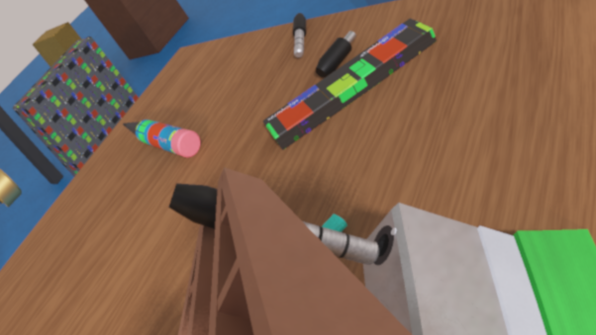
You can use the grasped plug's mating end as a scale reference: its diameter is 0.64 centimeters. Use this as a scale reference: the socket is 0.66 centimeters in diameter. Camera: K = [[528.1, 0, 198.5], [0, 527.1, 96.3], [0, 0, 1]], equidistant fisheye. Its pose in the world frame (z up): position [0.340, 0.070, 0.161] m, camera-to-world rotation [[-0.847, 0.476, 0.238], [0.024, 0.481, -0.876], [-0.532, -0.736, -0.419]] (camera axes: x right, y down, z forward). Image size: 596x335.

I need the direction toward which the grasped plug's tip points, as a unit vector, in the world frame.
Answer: [-0.66, 0.16, -0.74]
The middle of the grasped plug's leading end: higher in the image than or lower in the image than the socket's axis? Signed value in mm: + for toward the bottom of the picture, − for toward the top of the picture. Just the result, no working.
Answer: +2.9
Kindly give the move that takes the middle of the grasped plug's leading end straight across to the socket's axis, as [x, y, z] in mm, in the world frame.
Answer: [1.0, -7.3, -1.8]
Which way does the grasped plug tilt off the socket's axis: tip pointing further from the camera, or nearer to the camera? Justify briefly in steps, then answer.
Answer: If it were straight, the grasped plug would be seen about 62° from end-on
It's seen about 66° from end-on
Its back end leans 66 - 62 = 4° further from the camera, so its tip points nearer to the camera
So: Nearer
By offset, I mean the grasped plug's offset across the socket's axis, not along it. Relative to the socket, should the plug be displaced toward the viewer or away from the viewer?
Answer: Away from the viewer
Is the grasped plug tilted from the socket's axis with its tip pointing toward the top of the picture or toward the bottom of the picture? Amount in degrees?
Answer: 1° up
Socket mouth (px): (382, 245)
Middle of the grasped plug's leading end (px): (375, 254)
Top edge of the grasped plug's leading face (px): (377, 246)
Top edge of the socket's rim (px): (386, 233)
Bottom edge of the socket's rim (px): (379, 256)
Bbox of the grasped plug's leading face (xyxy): [371, 246, 379, 262]
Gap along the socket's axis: 5.2 mm
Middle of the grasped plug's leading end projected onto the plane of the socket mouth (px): (391, 258)
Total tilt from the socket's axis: 4°
